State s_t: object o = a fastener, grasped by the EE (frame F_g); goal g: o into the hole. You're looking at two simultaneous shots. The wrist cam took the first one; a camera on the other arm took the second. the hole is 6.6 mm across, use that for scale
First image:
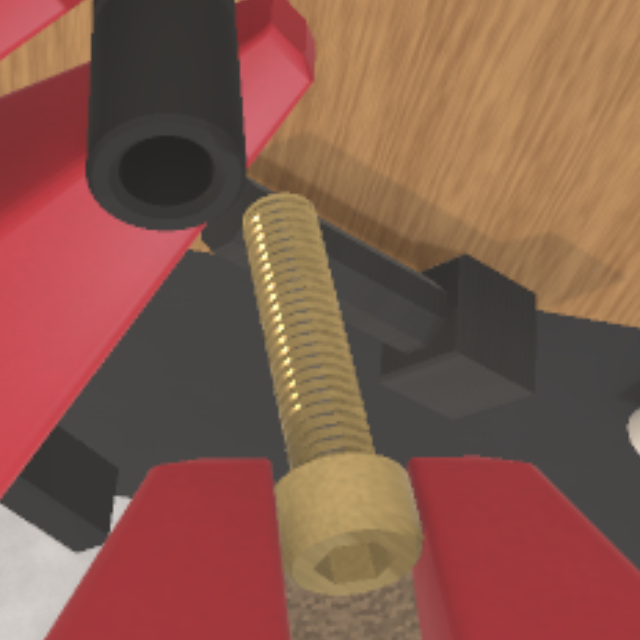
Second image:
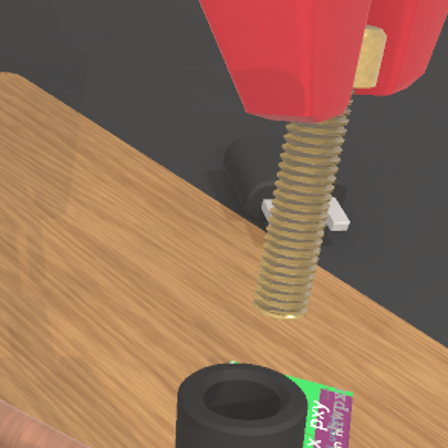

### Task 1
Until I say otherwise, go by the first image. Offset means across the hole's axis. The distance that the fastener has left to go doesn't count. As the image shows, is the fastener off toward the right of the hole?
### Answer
Yes

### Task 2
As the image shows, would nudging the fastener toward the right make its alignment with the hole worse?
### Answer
Yes

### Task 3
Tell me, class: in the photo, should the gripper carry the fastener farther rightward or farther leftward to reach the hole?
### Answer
It should carry it farther leftward.

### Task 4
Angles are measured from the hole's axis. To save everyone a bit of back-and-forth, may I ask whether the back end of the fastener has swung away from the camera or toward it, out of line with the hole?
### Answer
Away

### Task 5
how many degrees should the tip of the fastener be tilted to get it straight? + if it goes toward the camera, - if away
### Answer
-3°

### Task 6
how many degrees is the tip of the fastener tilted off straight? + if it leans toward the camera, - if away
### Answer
+3°

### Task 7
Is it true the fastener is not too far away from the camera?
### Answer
Yes

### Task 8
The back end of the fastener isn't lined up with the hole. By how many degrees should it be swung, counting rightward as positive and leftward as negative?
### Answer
-6°

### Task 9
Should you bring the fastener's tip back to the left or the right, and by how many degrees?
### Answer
The right, 6°
